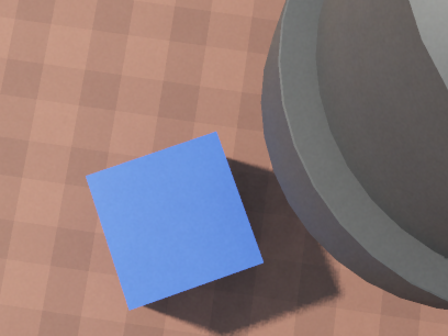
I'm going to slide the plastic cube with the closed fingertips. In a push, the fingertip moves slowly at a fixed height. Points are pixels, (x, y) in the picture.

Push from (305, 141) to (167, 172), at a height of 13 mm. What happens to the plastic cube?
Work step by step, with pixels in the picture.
In the picture, it goes mostly left.
The center of mass is at (175, 223).
The push's line passes above the center of mass.
Pushing left, above the center of mass, turns it counterclockwise.
Answer: It slides, and turns counterclockwise by about 25° (seen from above).
